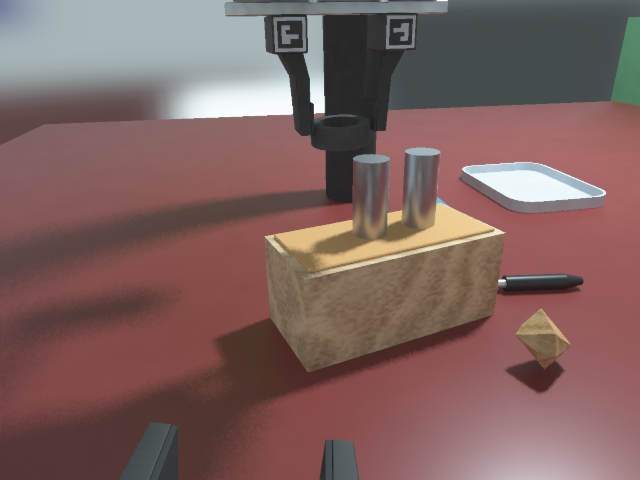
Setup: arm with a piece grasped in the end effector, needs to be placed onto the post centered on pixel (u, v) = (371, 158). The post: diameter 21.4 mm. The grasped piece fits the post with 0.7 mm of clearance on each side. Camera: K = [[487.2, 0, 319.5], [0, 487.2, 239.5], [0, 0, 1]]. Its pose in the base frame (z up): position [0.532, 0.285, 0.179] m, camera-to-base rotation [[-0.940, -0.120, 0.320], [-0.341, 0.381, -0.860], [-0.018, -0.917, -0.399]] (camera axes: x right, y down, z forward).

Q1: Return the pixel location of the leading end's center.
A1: (340, 142)
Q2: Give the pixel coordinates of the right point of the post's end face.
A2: (389, 158)
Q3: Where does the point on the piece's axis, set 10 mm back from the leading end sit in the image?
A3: (340, 124)
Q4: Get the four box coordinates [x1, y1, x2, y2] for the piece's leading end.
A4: [311, 134, 369, 151]
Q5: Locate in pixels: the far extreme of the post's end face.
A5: (370, 154)
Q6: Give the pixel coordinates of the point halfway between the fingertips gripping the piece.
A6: (339, 129)
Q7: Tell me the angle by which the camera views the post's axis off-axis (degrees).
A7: 76°
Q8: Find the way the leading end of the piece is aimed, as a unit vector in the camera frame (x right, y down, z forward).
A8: [0.05, 0.89, 0.46]
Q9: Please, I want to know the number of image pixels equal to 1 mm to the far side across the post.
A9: 0.4
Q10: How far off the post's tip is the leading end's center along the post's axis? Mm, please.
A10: 12.1 mm
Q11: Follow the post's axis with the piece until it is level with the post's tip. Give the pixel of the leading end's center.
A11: (340, 164)
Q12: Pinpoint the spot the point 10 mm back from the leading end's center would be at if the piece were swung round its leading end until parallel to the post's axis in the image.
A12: (340, 124)
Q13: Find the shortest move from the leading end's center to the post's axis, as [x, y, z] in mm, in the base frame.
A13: [-13.5, -17.0, 0.0]
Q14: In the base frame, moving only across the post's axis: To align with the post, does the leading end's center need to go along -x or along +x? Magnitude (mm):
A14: -x, 13.5 mm
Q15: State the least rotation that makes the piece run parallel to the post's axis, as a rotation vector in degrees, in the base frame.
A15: [4, 0, 0]
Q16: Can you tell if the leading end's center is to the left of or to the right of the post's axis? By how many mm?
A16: Left, 17.6 mm
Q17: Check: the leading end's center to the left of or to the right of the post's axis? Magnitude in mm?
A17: Left, 17.6 mm
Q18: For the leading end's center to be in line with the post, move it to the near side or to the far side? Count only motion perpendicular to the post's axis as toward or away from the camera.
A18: Far side
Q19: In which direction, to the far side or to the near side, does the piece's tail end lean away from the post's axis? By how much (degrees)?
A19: Near side, 4°
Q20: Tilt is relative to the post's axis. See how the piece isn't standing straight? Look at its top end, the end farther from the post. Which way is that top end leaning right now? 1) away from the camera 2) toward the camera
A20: 2
